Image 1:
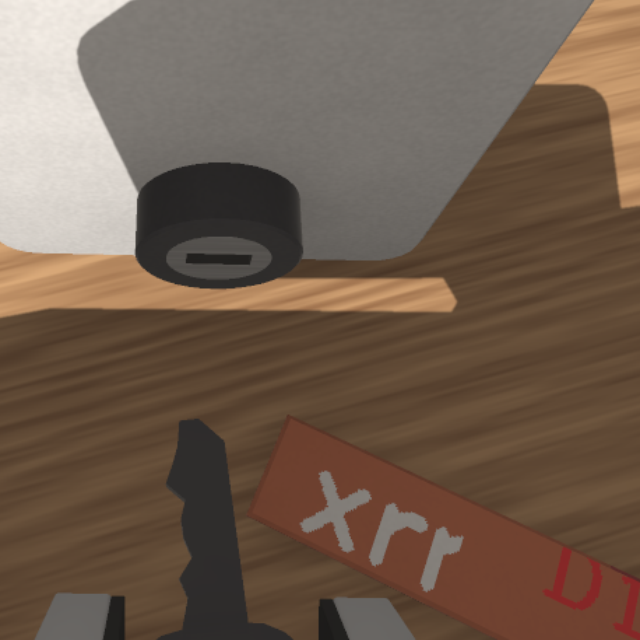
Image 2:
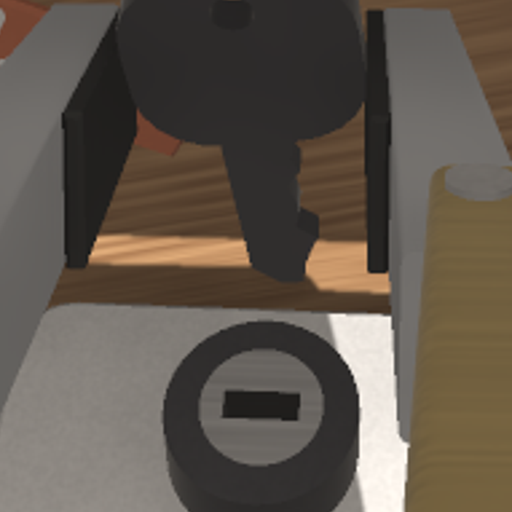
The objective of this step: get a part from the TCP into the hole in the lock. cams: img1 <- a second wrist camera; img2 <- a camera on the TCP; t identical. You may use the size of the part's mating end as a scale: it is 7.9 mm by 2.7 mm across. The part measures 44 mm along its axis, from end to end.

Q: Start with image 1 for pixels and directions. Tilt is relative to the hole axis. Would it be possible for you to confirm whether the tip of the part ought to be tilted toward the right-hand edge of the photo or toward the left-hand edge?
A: It ought to be tilted toward the right-hand edge.
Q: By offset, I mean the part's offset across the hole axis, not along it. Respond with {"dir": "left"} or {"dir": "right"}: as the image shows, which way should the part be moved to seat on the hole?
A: {"dir": "right"}
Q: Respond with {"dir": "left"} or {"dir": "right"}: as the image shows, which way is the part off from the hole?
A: {"dir": "left"}
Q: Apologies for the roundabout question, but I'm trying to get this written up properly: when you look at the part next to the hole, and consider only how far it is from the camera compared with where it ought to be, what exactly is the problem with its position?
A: It's too far from the camera
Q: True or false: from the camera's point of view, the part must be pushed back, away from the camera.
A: False
